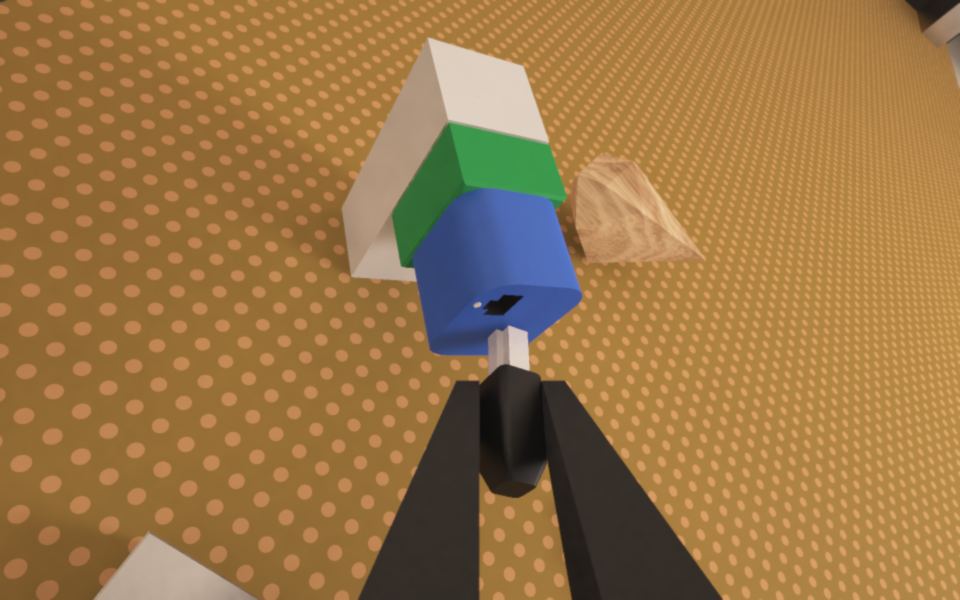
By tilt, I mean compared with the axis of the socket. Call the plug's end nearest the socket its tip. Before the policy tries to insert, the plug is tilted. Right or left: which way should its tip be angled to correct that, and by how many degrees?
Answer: Left, 10 degrees
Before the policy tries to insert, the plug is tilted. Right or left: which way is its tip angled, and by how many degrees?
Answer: Right, 10 degrees
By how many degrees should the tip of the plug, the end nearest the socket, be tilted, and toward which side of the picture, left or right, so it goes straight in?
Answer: 10° to the left
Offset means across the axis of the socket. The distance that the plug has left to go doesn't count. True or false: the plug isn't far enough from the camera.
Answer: False
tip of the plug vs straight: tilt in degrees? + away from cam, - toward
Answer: +15°
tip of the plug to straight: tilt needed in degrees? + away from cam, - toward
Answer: -15°
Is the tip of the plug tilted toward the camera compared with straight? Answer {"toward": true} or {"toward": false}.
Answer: {"toward": false}
